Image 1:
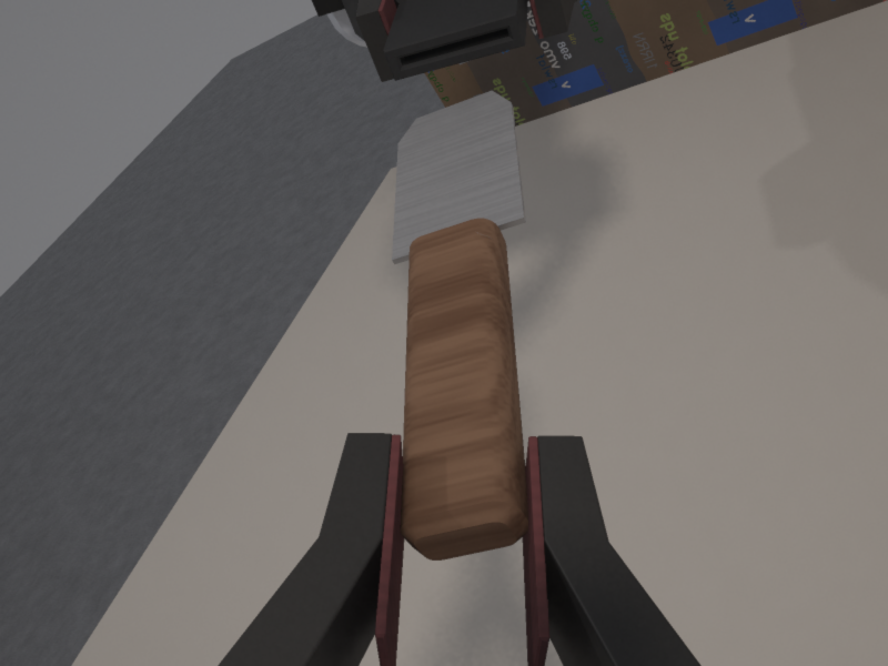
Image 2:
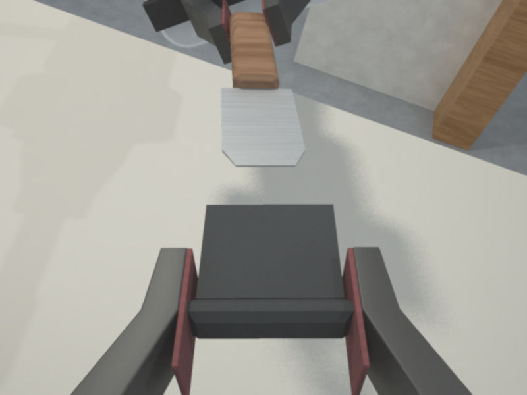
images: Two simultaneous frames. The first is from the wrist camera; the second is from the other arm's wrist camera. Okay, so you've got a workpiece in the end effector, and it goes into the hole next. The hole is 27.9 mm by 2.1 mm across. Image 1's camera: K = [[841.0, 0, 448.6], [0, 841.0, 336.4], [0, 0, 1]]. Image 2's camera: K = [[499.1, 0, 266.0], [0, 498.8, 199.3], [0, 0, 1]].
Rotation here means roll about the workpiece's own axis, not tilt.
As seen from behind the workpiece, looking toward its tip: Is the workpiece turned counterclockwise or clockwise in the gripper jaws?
Counterclockwise
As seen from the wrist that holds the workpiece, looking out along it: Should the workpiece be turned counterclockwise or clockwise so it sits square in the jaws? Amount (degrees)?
Clockwise, 22°
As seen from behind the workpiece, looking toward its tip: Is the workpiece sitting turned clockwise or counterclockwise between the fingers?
Counterclockwise
